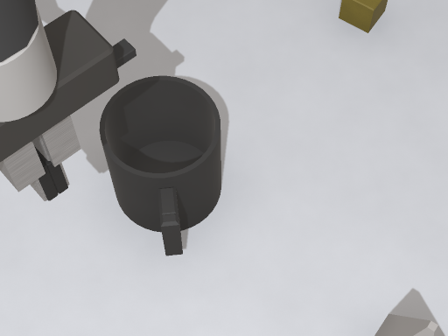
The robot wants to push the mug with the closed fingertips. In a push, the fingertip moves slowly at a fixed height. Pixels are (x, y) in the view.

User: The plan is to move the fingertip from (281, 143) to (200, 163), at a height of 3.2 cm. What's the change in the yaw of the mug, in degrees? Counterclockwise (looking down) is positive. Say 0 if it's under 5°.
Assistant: 0

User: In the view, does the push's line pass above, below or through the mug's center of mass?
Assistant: Through it

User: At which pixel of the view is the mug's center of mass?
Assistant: (165, 168)
